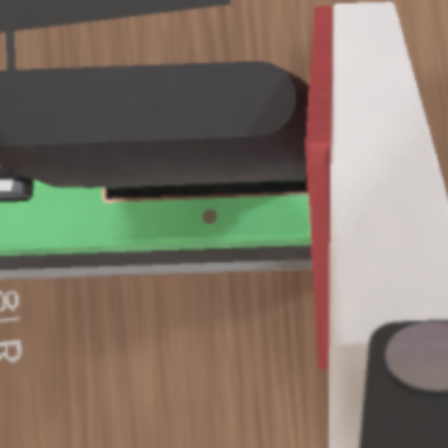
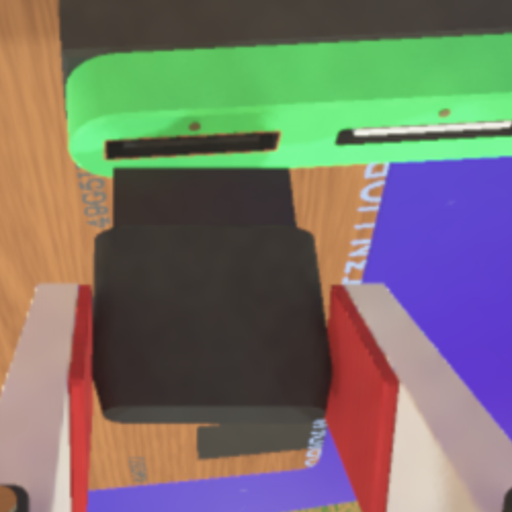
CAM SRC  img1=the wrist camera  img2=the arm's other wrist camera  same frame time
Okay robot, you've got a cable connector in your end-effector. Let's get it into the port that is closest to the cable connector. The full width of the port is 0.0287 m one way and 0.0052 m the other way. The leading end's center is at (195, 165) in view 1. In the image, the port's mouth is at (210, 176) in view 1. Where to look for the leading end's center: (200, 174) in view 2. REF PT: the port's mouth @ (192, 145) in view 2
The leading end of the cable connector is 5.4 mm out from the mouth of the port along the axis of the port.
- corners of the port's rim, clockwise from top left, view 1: (106, 161), (316, 153), (317, 191), (104, 199)
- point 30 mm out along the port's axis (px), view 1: (148, 140)
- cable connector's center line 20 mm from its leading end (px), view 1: (166, 140)
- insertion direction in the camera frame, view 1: [0.06, 0.25, 0.97]
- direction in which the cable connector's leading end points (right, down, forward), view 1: [-0.01, 0.26, 0.97]
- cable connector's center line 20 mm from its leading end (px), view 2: (206, 283)
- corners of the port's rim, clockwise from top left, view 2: (105, 140), (280, 131), (275, 150), (106, 159)
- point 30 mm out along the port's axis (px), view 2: (215, 308)
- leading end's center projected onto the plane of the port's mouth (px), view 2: (196, 148)
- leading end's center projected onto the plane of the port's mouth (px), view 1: (205, 171)
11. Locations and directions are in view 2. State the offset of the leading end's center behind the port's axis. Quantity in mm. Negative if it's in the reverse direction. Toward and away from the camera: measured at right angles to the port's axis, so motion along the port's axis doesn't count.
0.9
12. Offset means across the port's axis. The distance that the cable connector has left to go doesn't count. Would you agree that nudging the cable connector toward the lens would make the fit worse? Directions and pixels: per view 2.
No
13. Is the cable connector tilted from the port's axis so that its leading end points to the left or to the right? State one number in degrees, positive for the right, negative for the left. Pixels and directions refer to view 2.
4
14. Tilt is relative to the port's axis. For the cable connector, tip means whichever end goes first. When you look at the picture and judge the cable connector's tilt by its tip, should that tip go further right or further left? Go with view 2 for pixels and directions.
The tip should go further left.
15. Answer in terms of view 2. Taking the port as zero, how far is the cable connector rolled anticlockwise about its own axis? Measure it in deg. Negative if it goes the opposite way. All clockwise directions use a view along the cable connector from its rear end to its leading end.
1
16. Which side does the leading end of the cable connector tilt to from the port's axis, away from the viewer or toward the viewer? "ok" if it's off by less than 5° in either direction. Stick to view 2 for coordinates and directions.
ok
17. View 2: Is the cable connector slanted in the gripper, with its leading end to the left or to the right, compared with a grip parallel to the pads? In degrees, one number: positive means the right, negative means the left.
0
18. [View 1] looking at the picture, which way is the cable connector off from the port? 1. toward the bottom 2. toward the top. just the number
2
